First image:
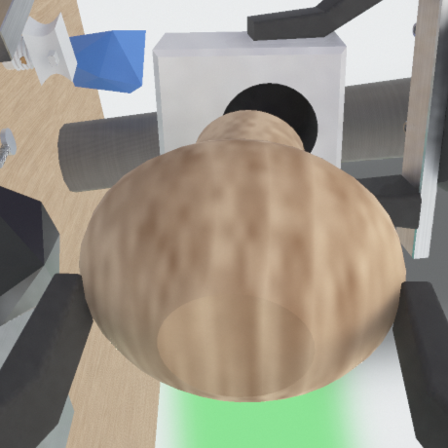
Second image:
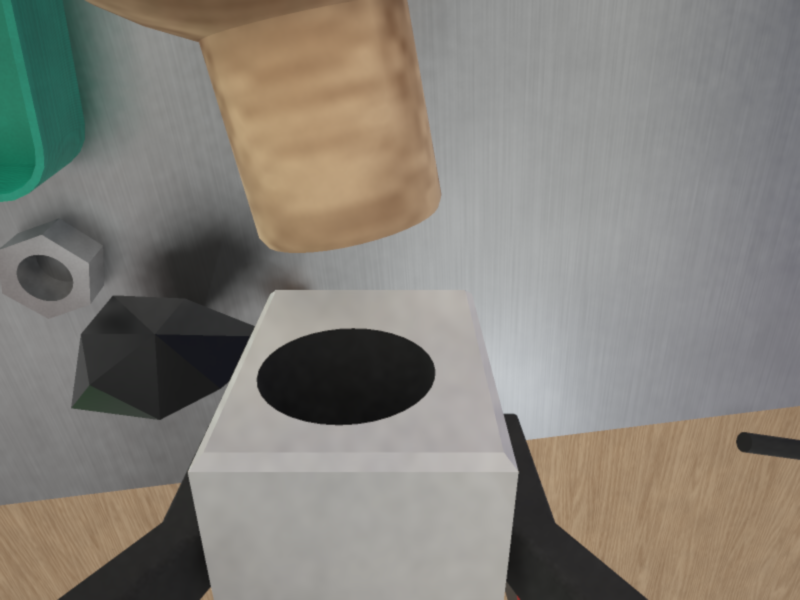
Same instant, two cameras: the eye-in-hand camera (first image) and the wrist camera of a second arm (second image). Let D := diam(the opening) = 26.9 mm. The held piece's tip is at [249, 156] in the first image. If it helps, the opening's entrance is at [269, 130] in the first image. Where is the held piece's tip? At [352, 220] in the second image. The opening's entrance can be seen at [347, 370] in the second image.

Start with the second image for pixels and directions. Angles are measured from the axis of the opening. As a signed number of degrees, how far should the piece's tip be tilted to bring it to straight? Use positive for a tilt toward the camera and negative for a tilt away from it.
-4°
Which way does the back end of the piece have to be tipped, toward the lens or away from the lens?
Toward the lens
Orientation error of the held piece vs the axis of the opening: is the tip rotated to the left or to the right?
Right
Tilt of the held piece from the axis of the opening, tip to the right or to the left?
Right
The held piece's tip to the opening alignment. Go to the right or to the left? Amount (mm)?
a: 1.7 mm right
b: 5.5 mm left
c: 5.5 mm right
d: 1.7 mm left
d
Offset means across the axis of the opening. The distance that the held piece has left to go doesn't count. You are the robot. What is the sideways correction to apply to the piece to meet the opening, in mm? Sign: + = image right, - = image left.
-1.7 mm
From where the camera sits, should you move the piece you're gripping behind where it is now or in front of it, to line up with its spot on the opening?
In front
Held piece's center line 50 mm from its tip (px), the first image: [237, 320]
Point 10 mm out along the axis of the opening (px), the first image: [270, 143]
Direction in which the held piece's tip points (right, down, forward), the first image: [0.06, -0.55, 0.83]
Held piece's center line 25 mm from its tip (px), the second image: [307, 33]
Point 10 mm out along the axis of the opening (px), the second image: [344, 311]
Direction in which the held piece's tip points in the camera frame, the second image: [0.20, 0.90, 0.39]
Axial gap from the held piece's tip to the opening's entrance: 21.9 mm
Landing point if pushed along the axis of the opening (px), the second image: [356, 351]
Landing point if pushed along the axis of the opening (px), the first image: [248, 126]
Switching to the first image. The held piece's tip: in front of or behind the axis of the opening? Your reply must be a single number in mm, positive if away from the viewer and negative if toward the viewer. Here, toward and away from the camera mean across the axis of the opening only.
-1.4
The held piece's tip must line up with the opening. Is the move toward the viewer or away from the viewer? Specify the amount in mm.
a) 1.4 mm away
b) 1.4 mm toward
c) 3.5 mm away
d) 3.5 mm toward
a
